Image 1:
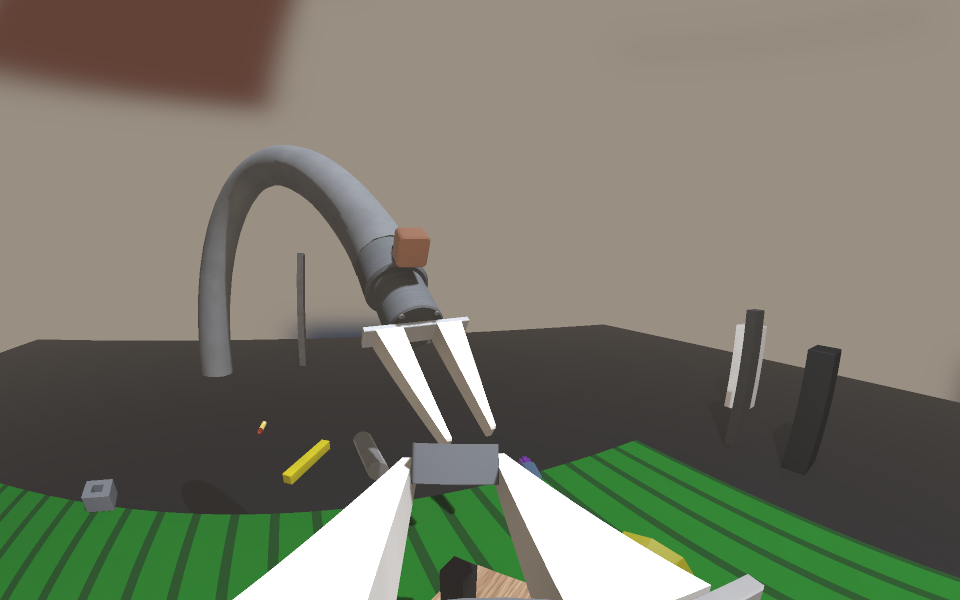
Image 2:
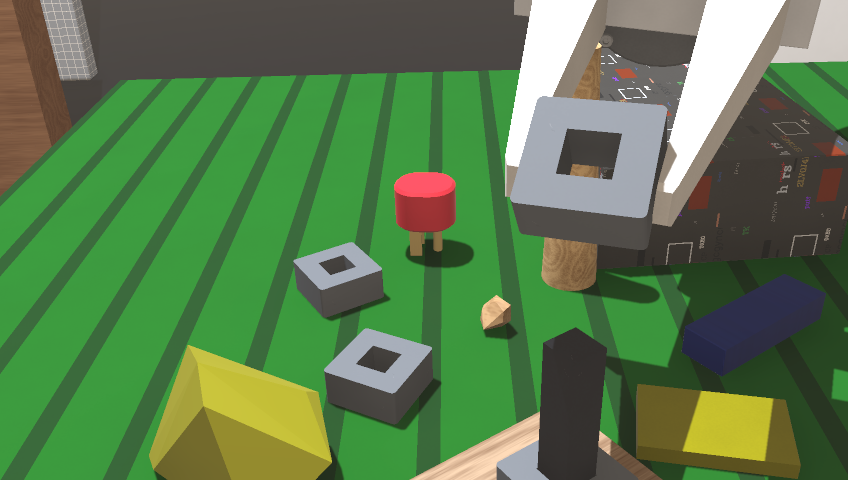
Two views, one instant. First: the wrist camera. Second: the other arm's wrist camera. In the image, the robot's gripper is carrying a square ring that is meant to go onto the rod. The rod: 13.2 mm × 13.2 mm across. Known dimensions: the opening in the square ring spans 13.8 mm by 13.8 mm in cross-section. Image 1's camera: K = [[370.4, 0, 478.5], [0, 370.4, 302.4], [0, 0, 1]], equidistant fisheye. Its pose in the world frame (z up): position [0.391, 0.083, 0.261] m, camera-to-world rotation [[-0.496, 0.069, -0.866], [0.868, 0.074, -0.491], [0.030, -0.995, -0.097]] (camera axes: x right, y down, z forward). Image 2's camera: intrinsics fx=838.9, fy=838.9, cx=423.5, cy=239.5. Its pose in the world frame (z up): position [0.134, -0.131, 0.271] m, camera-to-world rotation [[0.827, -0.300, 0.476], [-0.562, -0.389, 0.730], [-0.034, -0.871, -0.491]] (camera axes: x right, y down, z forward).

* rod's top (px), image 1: (458, 568)
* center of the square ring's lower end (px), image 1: (454, 484)
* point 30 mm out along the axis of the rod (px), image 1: (458, 523)
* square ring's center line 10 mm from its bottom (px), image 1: (454, 460)
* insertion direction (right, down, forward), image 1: [-0.03, 0.99, 0.10]
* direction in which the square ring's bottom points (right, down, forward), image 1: [0.01, 0.89, -0.45]
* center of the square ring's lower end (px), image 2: (593, 188)
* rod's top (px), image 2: (574, 345)
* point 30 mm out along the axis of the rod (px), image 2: (580, 257)
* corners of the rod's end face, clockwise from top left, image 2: (543, 342), (575, 327), (607, 347), (573, 364)
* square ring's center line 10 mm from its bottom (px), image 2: (590, 167)
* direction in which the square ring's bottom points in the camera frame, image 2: [0.23, 0.49, 0.84]
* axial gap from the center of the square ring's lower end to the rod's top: 51.8 mm
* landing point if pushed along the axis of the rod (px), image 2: (581, 347)
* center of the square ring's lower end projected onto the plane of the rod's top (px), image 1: (454, 567)

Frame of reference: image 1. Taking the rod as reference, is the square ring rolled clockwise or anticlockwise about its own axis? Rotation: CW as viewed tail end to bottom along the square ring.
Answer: anticlockwise

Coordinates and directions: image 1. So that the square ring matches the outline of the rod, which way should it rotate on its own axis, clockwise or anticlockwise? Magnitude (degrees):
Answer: 35° clockwise

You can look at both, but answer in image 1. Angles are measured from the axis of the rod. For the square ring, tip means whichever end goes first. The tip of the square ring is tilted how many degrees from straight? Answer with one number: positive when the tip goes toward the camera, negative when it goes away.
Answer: +32°

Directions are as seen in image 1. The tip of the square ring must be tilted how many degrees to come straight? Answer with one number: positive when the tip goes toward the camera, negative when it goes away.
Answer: -32°

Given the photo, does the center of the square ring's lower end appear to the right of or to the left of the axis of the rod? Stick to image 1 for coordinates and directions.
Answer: left

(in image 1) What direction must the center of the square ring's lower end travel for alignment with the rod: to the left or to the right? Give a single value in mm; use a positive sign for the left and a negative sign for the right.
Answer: -2.1

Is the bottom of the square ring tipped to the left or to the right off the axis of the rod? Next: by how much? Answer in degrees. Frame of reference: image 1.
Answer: 0°
